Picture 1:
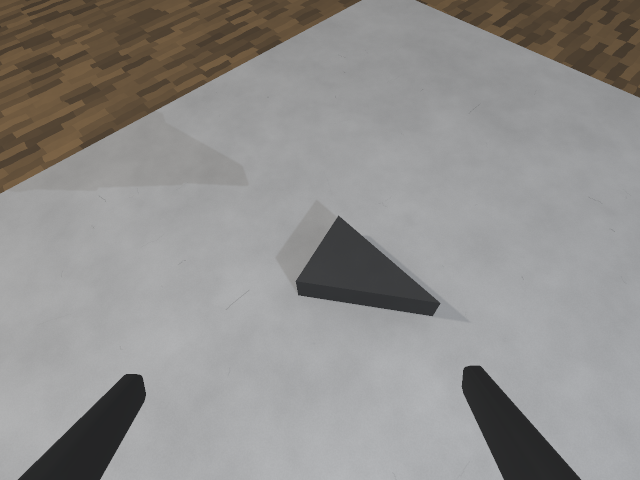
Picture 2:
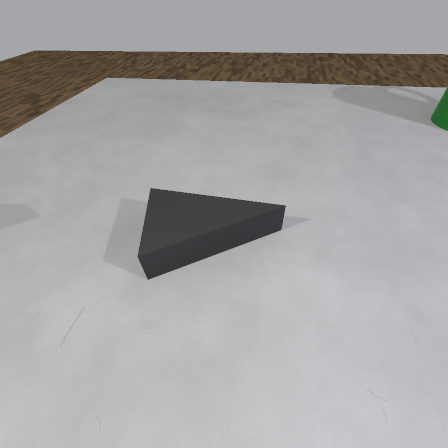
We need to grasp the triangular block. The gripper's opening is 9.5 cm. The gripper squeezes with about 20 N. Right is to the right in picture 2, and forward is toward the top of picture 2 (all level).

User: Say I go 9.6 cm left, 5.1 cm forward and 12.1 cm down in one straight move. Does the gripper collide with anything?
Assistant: Yes.
